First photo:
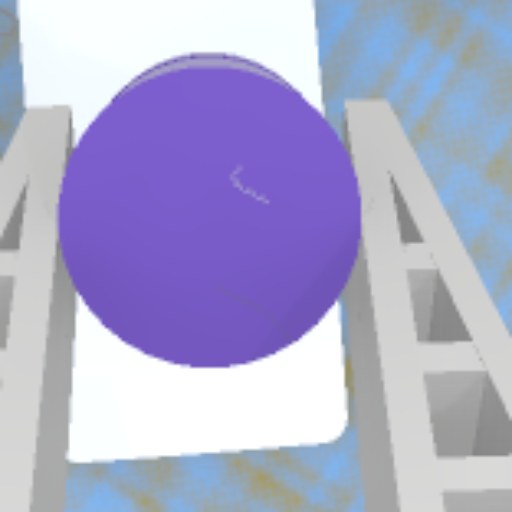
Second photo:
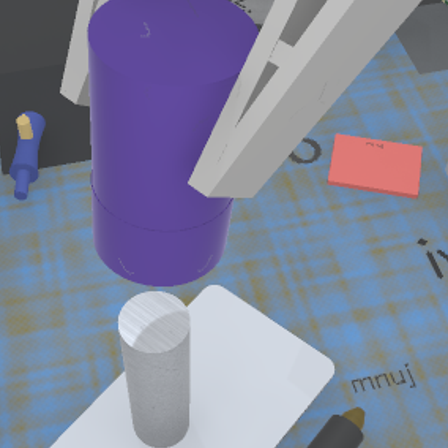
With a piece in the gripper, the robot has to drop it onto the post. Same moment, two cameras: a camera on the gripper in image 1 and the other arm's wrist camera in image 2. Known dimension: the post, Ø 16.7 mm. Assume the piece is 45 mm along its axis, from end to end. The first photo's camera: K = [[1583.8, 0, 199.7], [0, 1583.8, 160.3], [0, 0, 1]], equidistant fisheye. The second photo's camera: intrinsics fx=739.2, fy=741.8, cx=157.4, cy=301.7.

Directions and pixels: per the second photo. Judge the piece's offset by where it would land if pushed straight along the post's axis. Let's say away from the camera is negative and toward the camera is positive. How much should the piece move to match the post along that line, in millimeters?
+1.7 mm
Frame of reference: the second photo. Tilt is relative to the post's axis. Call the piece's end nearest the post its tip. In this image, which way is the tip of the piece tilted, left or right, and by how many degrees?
Left, 5 degrees
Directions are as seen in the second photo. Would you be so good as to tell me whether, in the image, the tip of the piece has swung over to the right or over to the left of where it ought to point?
It has swung 5° over to the left.
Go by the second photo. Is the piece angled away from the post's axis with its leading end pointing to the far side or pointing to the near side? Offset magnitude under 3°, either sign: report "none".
near side
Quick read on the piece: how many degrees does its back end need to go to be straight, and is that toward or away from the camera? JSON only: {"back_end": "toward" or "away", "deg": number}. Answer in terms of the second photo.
{"back_end": "toward", "deg": 5}
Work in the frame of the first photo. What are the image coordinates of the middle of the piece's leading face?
[208, 168]
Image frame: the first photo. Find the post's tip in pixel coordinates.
[210, 151]
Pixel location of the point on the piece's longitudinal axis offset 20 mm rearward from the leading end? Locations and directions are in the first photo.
[208, 187]
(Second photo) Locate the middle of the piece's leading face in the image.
[159, 235]
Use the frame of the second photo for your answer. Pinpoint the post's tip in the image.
[154, 321]
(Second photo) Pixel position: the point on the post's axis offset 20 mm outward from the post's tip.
[150, 271]
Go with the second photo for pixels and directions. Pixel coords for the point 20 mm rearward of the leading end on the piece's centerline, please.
[165, 158]
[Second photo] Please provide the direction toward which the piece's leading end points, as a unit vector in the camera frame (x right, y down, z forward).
[-0.05, 0.61, 0.79]
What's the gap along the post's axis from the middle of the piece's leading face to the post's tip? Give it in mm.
29.7 mm
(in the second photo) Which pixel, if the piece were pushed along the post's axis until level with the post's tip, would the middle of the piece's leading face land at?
[163, 314]
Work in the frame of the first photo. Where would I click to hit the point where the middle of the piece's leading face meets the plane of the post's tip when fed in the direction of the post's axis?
[208, 173]
